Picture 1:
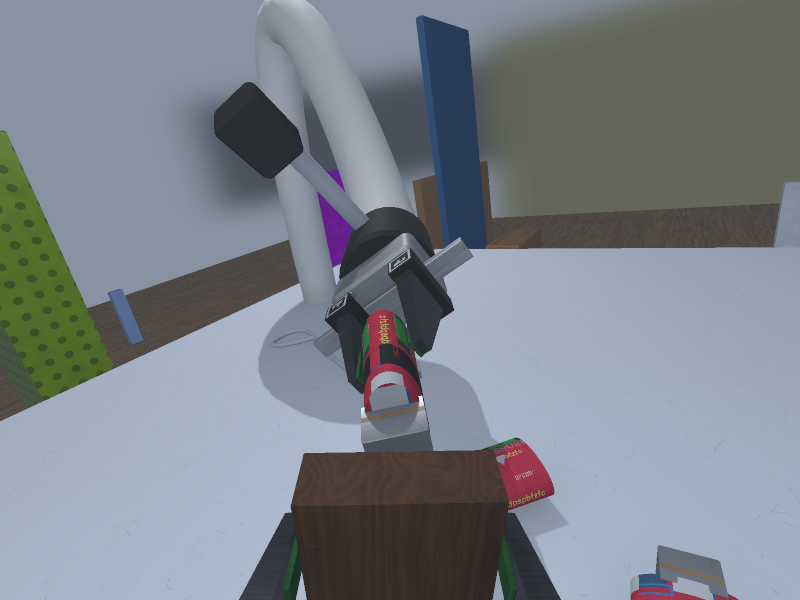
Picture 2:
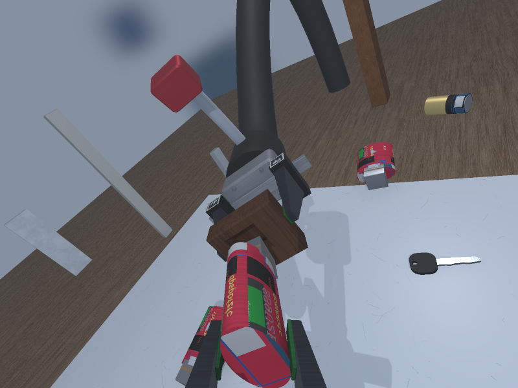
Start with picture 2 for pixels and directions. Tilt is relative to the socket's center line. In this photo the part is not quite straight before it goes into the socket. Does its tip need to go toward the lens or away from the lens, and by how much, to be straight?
Toward the lens, 2°

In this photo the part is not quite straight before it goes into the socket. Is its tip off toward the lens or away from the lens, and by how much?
Away from the lens, 2°

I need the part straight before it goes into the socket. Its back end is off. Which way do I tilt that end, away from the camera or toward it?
Away from the camera.

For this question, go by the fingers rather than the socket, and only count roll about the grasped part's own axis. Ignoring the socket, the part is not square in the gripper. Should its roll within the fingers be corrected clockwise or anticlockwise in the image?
Clockwise

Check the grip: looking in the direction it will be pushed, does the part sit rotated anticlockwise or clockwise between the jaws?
It sits rotated anticlockwise between the jaws.

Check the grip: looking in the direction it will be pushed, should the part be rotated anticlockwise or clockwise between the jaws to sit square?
It should be rotated clockwise between the jaws.

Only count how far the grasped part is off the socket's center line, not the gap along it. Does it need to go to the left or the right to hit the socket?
left

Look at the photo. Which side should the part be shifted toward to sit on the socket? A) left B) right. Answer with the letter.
A

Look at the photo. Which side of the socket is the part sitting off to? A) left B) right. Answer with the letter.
B

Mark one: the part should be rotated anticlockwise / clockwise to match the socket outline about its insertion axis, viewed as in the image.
anticlockwise

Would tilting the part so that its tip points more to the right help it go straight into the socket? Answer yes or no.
yes

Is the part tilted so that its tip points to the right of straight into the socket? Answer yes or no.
no

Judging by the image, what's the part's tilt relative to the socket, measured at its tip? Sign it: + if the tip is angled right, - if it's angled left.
-3°

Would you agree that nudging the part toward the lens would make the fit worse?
Yes

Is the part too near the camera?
Yes

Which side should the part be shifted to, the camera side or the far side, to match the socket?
The far side, 2.9 mm.
